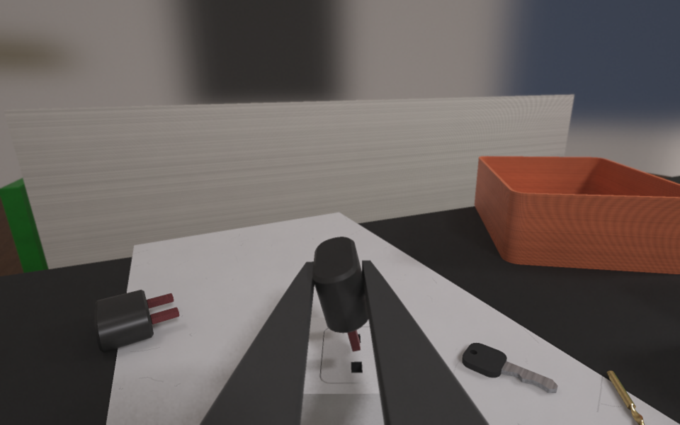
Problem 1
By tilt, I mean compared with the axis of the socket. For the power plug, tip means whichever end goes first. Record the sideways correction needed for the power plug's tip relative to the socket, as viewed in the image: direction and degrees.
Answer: Left, 12°

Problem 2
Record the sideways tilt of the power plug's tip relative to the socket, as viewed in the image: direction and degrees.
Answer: Right, 12°

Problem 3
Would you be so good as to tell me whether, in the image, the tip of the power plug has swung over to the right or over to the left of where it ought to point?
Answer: It has swung 12° over to the right.

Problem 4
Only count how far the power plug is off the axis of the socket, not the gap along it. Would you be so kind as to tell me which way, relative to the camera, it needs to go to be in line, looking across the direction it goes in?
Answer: Toward the camera

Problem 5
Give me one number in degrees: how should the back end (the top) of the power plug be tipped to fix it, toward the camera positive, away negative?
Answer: -3°

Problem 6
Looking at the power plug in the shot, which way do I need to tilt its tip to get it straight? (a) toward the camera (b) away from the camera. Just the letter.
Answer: a

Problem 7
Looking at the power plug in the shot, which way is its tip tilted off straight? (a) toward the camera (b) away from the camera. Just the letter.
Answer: b
